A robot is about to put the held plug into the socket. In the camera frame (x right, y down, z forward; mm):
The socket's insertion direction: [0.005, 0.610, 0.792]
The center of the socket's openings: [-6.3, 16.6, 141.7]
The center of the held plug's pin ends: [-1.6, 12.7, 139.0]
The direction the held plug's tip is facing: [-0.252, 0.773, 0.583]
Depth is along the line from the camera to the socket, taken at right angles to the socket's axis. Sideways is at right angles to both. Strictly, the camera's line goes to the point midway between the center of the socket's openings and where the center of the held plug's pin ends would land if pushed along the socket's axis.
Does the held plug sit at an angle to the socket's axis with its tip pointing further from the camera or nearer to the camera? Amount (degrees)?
nearer, 15°
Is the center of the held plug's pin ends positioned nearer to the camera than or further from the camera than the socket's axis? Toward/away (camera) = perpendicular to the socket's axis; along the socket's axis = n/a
further
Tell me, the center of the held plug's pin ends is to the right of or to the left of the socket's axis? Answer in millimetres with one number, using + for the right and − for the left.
4.8
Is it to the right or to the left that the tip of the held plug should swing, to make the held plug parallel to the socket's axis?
right
